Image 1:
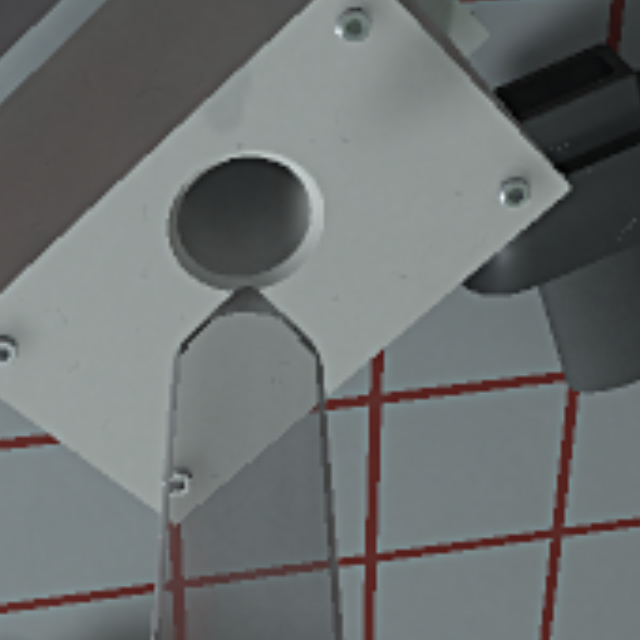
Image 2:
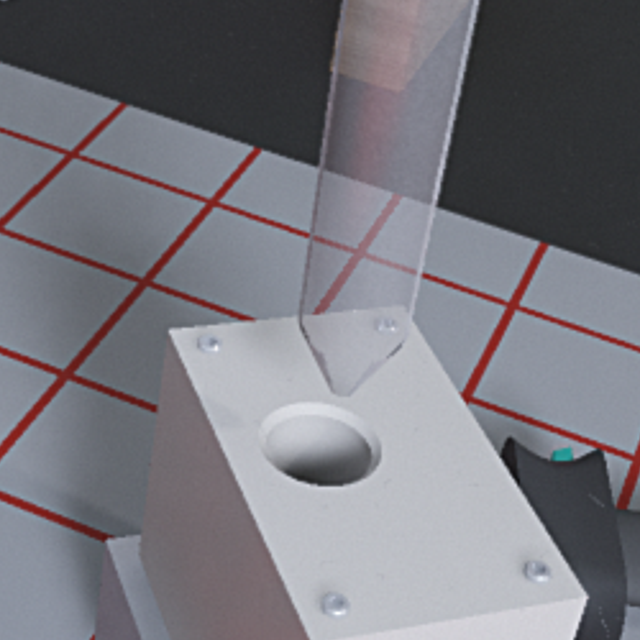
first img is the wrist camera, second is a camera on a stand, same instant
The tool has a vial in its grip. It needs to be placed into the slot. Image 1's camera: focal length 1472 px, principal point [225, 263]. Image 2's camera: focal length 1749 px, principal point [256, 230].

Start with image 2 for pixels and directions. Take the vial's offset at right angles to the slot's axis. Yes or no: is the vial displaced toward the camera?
Yes
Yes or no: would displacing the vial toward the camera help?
No
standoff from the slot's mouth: 14.3 mm
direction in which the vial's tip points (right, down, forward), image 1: [0.01, -0.52, 0.85]
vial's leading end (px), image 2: [342, 386]
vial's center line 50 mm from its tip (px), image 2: [386, 136]
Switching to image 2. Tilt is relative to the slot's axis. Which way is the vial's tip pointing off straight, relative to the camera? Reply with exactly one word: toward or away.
away
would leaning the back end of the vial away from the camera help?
yes
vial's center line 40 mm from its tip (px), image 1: [247, 540]
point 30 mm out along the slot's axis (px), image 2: [351, 289]
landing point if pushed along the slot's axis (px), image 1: [226, 241]
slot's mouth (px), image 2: [320, 443]
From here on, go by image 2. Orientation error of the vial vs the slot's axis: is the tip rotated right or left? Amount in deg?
right, 1°
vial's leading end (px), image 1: [247, 301]
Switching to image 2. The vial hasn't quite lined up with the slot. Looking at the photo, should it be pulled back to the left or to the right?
It should be pulled back to the left.
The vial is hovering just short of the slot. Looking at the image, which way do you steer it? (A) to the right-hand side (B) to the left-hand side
B
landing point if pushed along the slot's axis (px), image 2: [327, 458]
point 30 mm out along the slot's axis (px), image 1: [298, 358]
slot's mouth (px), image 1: [246, 223]
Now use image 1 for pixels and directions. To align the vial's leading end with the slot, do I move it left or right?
right
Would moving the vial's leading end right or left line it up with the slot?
right
